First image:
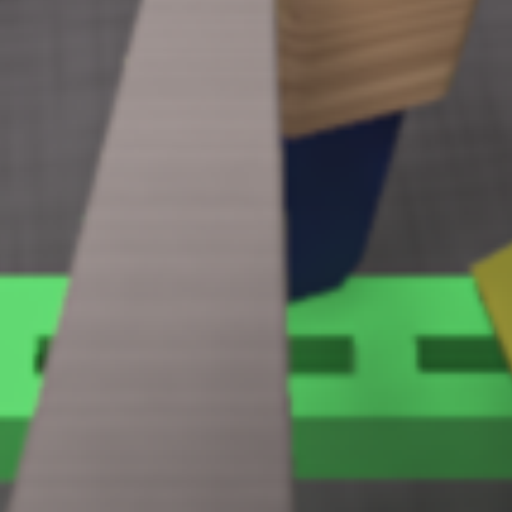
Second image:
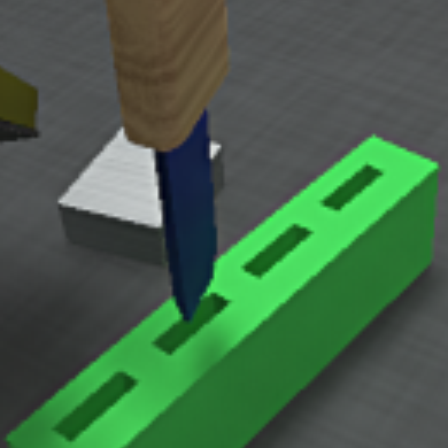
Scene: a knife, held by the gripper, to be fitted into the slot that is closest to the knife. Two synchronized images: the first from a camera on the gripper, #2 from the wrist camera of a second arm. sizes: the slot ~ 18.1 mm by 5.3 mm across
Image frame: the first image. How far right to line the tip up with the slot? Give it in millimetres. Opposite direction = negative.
0
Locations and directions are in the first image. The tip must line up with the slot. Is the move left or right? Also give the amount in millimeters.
0 mm
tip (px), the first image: (300, 297)
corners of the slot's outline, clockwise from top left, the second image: (150, 343), (212, 291), (232, 302), (170, 355)
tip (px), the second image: (199, 298)
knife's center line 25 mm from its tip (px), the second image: (188, 206)
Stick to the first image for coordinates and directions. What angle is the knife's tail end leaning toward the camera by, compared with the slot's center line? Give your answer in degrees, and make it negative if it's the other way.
-7
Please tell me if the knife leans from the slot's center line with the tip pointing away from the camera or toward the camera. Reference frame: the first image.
toward
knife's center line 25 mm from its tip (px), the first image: (323, 198)
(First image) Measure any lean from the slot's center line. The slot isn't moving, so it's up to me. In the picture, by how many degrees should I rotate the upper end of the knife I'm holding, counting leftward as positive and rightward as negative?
3°
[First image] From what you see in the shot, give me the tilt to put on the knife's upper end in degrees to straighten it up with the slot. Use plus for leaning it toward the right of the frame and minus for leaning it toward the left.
-3°
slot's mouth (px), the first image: (290, 354)
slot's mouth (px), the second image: (191, 322)
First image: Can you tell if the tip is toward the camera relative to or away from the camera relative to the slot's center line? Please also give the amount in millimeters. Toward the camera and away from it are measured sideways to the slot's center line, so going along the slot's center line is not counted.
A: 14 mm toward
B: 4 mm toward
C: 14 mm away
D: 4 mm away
D
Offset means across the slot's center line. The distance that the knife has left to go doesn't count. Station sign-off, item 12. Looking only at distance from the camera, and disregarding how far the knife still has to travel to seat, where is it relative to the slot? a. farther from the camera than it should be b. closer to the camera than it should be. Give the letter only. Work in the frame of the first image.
a
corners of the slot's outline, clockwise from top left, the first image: (226, 335), (354, 335), (357, 374), (225, 374)
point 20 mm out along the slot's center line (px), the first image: (296, 299)
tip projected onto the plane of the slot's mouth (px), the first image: (297, 324)
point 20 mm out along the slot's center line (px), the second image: (180, 246)
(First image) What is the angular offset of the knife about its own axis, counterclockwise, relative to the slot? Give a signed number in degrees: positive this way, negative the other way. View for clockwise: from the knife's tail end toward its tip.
19
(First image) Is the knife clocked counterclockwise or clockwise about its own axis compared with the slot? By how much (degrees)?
counterclockwise, 19 deg
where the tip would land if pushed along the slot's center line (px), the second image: (204, 334)
